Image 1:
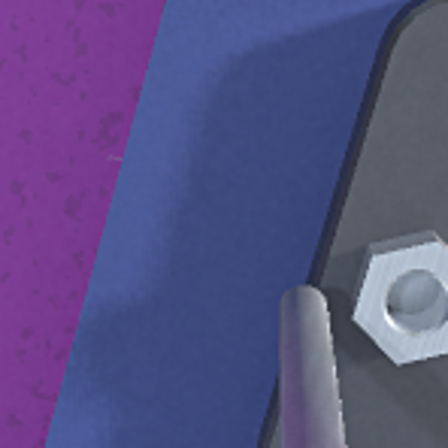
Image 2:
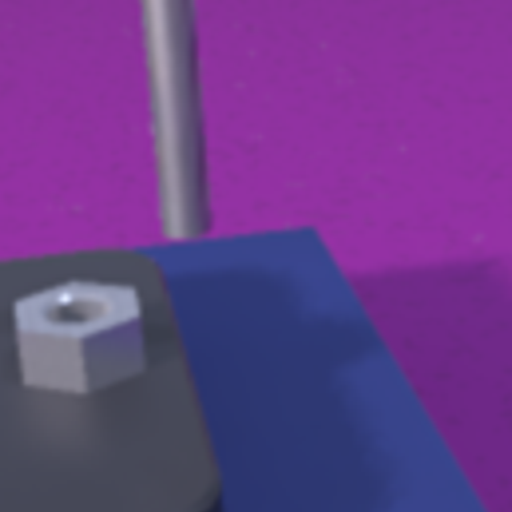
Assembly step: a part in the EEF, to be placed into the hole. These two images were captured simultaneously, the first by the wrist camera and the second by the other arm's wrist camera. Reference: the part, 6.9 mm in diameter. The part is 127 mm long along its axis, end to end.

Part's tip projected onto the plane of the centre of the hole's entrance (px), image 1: (301, 294)
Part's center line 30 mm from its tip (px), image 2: (169, 17)
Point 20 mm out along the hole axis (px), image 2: (60, 174)
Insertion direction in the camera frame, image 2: [0.14, 0.92, 0.37]
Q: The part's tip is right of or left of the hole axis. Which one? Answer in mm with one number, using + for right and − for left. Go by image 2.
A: 17
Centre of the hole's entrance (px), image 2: (76, 308)
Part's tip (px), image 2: (187, 229)
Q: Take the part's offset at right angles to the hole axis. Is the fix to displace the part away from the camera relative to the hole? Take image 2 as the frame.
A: No
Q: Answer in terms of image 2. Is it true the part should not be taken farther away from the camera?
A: Yes
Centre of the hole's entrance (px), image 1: (417, 303)
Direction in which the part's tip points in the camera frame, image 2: [0.14, 0.92, 0.37]
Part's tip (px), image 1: (302, 308)
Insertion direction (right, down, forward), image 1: [-0.02, -0.25, 0.97]
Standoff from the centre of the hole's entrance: 8 mm
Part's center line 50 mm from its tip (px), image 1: (311, 419)
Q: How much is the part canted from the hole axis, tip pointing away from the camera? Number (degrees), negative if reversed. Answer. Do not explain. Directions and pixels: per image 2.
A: 0
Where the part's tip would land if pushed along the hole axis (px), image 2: (192, 285)
